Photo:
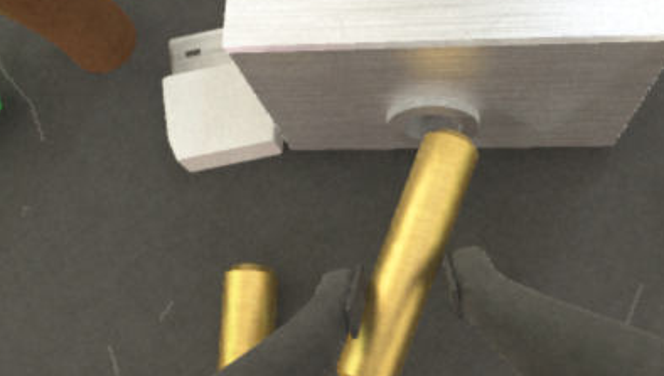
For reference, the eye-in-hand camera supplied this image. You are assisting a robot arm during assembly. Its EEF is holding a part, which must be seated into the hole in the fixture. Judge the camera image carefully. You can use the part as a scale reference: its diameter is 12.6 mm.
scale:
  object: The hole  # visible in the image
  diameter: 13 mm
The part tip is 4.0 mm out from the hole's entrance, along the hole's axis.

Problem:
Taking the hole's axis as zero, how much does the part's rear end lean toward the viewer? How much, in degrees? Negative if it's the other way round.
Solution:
-1

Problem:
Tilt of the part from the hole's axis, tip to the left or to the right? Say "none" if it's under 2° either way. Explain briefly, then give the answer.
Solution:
Tip at x=453, y=139
50 mm back along its center line: x=373, y=358
If it were straight, that would be at x=451, y=373
The difference has a component of 79.2 px to the left
At about 4.95 px/mm, that's 79.2 / 4.95 = 16.0 mm
Its rear end leans asin(16.0 / 50) = 19° that way, so its tip points to the right
=> right

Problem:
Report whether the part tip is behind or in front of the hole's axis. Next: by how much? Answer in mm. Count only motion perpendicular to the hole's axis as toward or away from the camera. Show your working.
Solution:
Tip at x=453, y=139, hole at x=432, y=128
Gap along the axis ≈ 4.0 mm
Pushed straight in, it lands at x=454, y=122
Its miss has a component of 6.0 px toward the viewer
Scale that way ≈ 2.05 px/mm
Offset = 6.0 / 2.05 = 2.9 mm
=> 2.9 mm in front

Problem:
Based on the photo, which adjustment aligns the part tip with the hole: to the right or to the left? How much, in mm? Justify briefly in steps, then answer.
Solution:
Tip at x=453, y=139, hole at x=432, y=128
Gap along the axis ≈ 4.0 mm
Pushed straight in, it lands at x=454, y=122
Its miss has a component of 21.3 px to the right
Scale that way ≈ 4.55 px/mm
Offset = 21.3 / 4.55 = 4.7 mm
=> 4.7 mm left

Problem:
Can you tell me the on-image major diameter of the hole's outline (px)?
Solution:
58

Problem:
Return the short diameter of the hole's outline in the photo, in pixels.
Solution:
26

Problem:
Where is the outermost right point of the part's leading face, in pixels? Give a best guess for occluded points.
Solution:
x=472, y=145

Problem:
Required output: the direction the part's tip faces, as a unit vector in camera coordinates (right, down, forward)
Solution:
[0.34, -0.93, 0.15]

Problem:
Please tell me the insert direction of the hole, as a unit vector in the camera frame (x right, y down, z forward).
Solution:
[0.02, -0.98, 0.19]

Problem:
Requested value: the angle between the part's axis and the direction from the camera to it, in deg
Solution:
67

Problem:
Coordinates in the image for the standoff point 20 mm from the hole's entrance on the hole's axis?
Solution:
x=431, y=214

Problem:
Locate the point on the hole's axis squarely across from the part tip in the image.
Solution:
x=432, y=144
